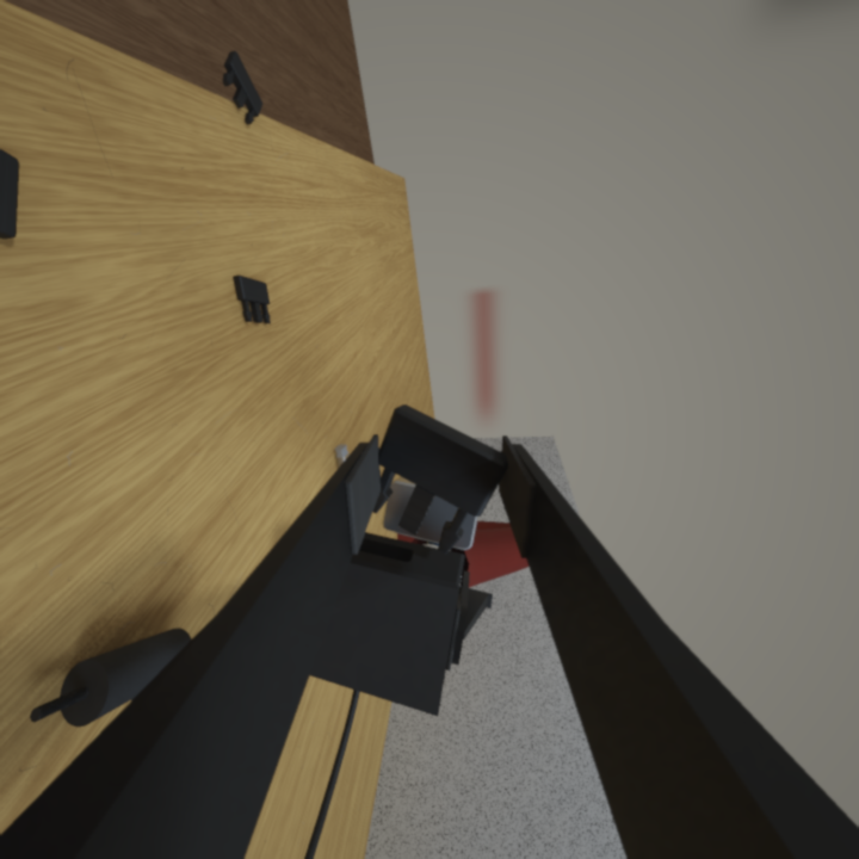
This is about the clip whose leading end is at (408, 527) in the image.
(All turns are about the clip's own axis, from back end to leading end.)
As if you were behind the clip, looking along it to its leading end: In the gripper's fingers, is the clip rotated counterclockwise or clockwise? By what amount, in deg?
Clockwise, 17 degrees
